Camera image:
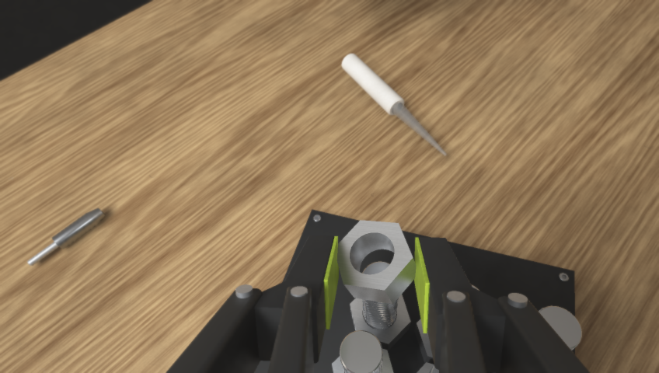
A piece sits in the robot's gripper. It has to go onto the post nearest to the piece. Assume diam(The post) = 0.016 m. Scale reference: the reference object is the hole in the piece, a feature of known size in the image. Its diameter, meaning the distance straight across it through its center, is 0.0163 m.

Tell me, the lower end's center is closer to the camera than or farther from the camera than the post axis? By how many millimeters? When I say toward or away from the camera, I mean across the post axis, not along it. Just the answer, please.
farther, 1.3 mm
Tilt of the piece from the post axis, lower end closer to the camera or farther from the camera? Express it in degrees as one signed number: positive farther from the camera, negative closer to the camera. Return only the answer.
0
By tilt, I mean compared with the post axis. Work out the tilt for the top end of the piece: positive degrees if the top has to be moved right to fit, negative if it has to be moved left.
+14°
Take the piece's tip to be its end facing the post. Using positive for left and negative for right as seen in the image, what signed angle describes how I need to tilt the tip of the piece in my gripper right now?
14°
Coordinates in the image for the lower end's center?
[380, 268]
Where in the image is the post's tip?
[380, 279]
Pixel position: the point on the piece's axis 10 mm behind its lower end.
[374, 257]
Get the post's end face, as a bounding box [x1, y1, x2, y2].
[362, 262, 399, 297]
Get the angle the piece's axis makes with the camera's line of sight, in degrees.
27 deg
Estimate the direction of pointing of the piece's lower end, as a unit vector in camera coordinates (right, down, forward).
[0.32, 0.56, 0.76]
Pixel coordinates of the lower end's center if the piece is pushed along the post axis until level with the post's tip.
[380, 276]
